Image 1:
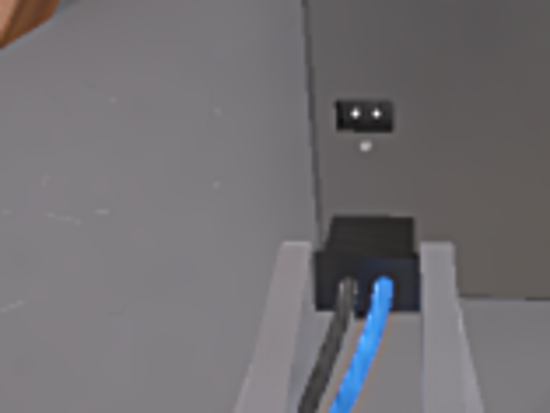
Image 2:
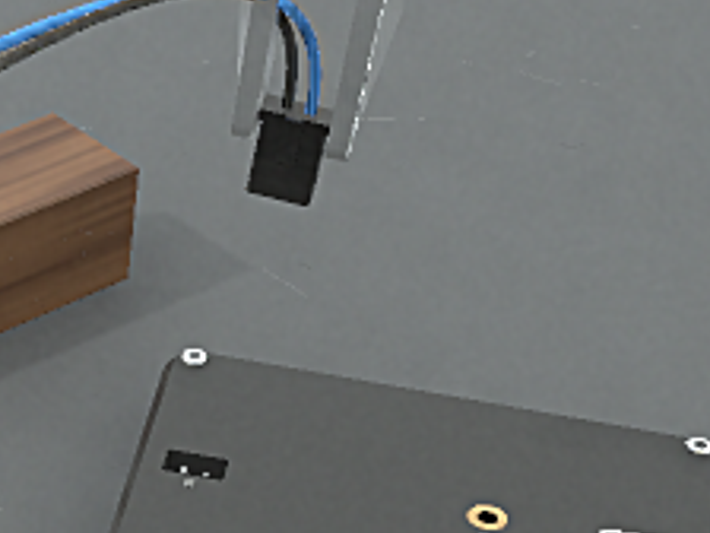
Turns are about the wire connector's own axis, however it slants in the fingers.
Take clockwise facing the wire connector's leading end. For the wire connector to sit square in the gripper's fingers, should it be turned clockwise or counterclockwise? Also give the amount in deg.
1 deg clockwise
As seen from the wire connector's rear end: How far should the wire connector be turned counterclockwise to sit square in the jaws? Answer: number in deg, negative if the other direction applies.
1
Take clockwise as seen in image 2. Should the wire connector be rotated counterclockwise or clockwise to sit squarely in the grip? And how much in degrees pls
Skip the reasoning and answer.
1 deg counterclockwise
